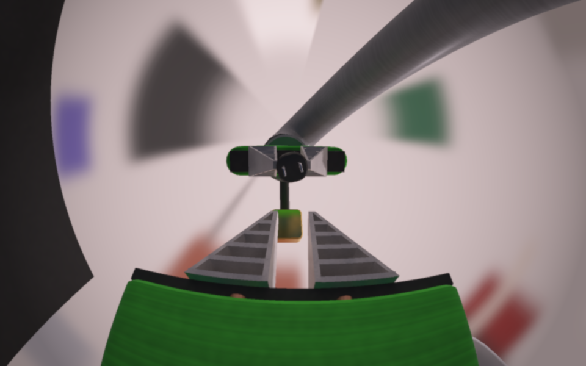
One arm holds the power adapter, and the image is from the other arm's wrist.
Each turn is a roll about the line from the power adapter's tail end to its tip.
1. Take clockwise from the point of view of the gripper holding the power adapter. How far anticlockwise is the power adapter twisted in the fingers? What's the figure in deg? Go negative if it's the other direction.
-14
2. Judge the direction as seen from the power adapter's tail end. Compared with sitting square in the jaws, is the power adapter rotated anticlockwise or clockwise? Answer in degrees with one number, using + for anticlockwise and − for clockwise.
-14
